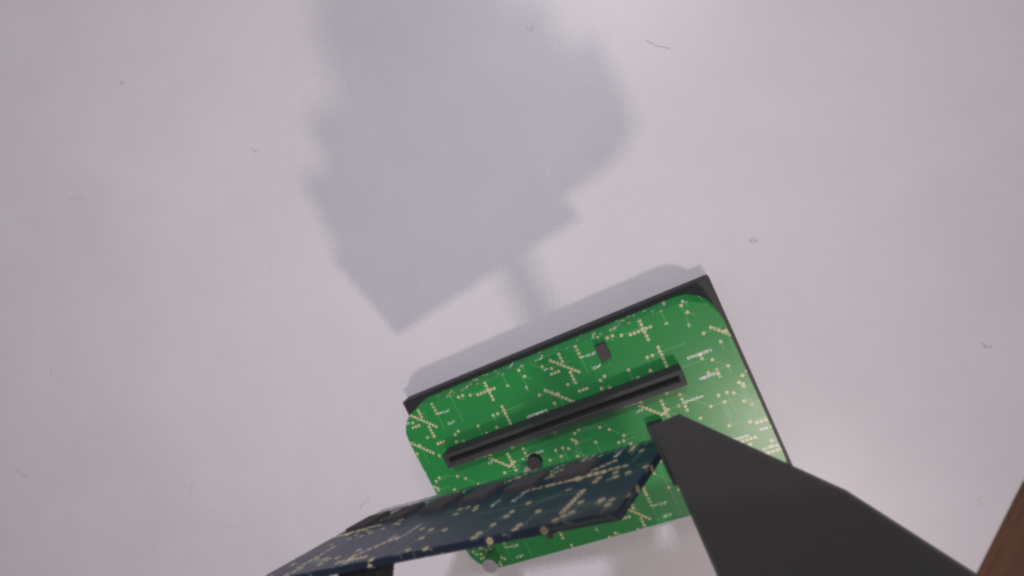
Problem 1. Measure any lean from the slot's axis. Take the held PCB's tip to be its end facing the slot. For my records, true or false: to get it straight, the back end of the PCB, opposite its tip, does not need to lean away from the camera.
False

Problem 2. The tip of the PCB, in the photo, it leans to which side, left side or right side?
right

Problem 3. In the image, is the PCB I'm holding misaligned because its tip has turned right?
Yes

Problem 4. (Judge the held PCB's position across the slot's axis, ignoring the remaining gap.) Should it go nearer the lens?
No

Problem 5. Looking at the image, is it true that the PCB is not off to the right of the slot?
Yes

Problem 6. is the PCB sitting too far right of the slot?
no

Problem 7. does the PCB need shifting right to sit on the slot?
yes
